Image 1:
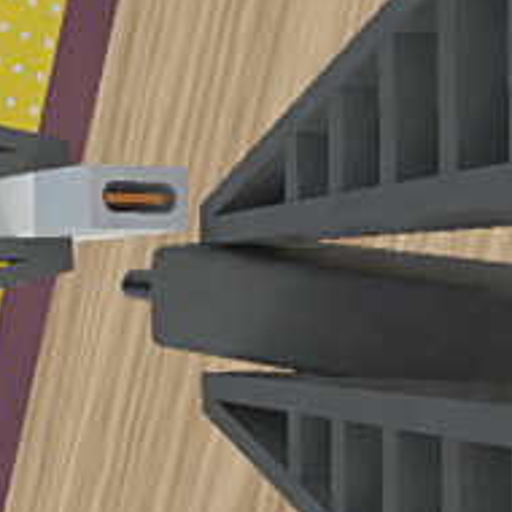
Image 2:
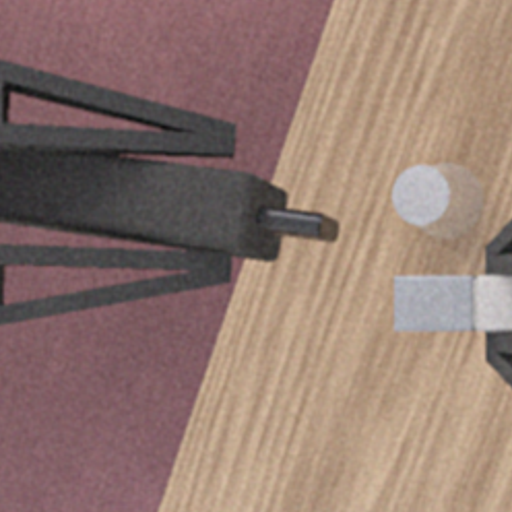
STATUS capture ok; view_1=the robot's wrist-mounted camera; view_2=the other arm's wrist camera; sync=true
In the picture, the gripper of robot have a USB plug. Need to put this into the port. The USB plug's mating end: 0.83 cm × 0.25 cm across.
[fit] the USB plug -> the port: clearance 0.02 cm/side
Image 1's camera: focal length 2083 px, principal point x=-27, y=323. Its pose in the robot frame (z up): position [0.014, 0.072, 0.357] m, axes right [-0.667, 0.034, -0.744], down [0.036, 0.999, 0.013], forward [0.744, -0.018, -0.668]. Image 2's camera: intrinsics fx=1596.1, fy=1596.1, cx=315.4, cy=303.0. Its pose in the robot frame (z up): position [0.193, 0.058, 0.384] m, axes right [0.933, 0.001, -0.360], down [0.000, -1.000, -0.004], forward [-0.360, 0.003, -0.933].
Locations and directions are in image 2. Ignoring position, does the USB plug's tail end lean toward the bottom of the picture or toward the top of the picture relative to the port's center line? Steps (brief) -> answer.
Tip at x=330, y=228
30 mm back along its center line: x=66, y=192
If it were straight, that would be at x=65, y=232
The difference has a component of 39.8 px toward the top of the picture
At about 9.17 px/mm, that's 39.8 / 9.17 = 4.3 mm
Its tail end leans asin(4.3 / 30) = 8° that way, so its tip points toward the bottom of the picture
Answer: Up

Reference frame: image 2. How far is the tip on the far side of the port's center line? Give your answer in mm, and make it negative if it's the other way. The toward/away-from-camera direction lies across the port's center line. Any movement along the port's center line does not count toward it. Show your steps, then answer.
Image 2: tip at x=330, y=228, port at x=405, y=303
Image 1: tip at x=157, y=281, port at x=140, y=197
Let g be the gap along the axis, d the offset away from image 2's camera, and s the offset downward in image 2
s ≈ -7.9 mm
In image 2 it looks 7.8 mm out along the axis: 0.98 g - 0.21 d - 0.01 s = 7.8
In image 1 it looks 0.6 mm out along the axis: 0.66 g + 0.74 d + 0.11 s = 0.6
Solving: g = 7.0 mm, d = -4.2 mm
Answer: -4.2

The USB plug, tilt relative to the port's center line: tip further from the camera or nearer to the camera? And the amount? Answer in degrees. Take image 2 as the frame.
0°

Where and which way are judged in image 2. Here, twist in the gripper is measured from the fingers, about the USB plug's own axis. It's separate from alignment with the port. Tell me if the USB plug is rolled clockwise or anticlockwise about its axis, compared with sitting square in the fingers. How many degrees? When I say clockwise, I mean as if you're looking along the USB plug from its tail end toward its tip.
Anticlockwise, 4°
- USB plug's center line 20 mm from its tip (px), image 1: x=328, y=306
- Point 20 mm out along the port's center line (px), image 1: x=303, y=176
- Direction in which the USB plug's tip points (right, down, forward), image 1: [-0.58, -0.11, 0.80]
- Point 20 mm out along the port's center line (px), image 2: x=226, y=303
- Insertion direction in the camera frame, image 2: [0.96, 0.00, -0.27]
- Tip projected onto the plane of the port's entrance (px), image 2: x=396, y=227
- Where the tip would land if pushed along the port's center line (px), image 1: x=103, y=285
